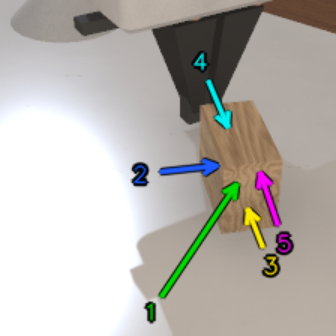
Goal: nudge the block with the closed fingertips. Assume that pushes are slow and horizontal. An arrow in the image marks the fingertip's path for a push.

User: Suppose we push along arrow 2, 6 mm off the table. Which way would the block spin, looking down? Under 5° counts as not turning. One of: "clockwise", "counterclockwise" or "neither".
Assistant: clockwise
